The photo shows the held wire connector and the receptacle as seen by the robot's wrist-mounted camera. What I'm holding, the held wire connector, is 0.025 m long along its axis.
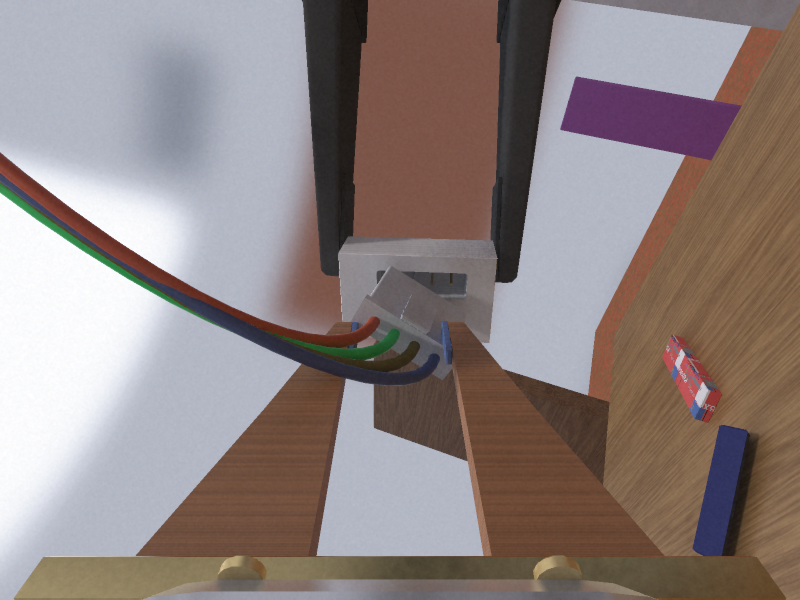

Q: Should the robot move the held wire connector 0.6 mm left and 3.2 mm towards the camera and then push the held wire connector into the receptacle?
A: Not yet. Tilt the held wire connector's tail end 7° right, pivoting on its leading end. Twist it 29° counterclockwise, as seen from its tail end. Then make that move, and push it straight in.

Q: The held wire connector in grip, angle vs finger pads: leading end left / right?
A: right

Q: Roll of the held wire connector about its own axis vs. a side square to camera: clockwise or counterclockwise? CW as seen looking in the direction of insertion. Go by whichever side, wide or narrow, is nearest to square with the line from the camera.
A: clockwise

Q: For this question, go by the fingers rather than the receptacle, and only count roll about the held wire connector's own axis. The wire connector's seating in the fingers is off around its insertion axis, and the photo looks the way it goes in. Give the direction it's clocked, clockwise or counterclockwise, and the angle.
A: clockwise, 30°

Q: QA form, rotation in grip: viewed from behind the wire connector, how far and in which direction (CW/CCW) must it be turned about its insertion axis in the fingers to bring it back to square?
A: 30° CCW

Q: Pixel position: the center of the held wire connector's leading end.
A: (421, 299)

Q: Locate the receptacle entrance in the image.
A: (421, 285)

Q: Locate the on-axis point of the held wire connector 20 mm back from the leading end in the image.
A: (408, 331)

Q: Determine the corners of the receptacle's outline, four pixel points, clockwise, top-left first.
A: (376, 270), (467, 273), (466, 300), (377, 296)

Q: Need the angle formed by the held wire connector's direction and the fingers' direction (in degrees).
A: 13°

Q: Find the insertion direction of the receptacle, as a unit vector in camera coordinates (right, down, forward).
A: [0.09, -0.43, 0.90]

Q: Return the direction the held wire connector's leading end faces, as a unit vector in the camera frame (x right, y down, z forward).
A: [0.22, -0.42, 0.88]

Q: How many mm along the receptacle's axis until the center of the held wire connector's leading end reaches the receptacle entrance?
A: 3.1 mm

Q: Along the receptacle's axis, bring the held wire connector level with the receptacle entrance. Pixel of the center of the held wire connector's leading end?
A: (422, 295)

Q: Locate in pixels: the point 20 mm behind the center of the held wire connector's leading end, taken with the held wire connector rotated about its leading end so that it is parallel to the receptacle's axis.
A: (418, 332)

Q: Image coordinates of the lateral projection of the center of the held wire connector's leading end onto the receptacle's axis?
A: (421, 289)

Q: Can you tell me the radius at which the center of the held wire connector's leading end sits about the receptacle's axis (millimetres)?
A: 3.2 mm
